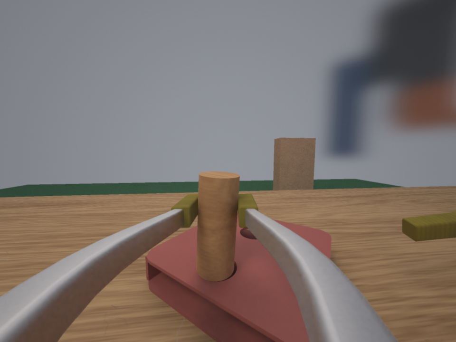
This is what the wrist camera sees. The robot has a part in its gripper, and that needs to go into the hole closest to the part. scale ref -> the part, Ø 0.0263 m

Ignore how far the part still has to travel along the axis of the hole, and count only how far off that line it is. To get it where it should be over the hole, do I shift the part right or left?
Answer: right
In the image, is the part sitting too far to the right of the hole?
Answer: No
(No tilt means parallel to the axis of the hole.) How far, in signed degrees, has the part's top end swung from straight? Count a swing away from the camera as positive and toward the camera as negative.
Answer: -3°
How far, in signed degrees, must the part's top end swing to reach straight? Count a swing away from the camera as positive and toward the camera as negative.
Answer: +3°
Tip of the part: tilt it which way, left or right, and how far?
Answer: 3° to the right
